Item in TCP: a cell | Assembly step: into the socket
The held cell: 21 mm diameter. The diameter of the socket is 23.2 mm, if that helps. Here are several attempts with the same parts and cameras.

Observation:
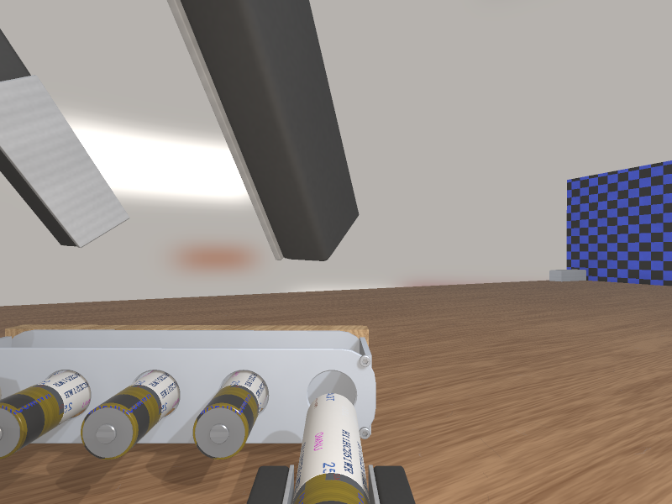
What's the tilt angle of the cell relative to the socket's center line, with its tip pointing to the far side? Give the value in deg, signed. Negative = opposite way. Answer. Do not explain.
0
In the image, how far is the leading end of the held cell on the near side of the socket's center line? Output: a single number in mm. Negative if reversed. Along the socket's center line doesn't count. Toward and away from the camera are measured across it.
0.0
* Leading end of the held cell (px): (331, 418)

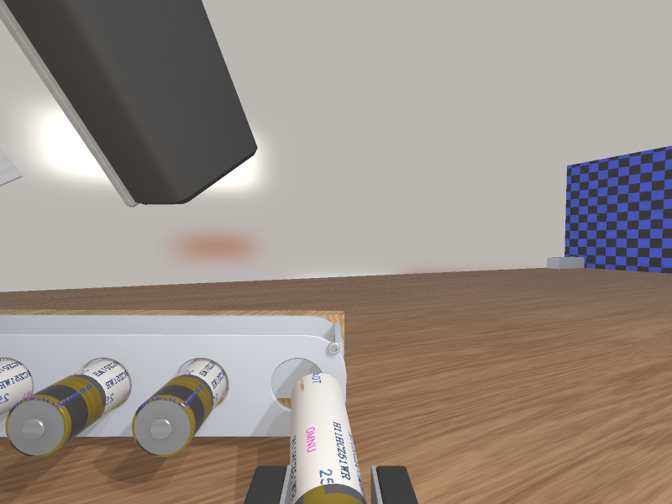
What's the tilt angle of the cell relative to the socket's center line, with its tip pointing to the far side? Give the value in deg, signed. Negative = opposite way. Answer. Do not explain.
-10
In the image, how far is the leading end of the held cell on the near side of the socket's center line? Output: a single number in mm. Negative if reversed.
1.5
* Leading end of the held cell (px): (316, 395)

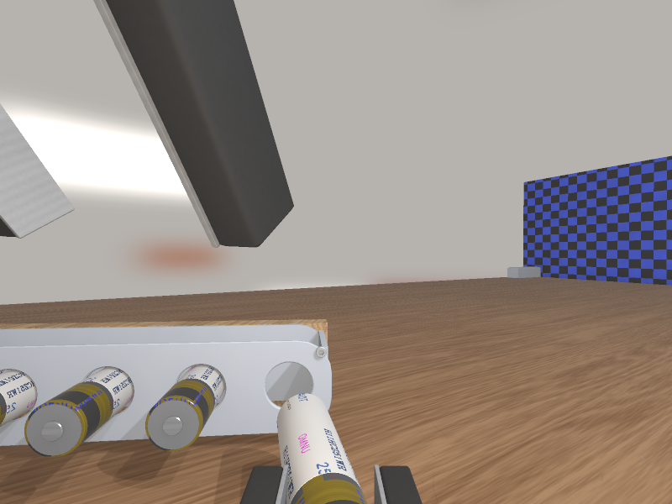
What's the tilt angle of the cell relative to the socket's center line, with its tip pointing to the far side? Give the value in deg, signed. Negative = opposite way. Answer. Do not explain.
0
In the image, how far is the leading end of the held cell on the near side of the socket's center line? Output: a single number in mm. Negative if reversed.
-1.7
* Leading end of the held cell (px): (302, 418)
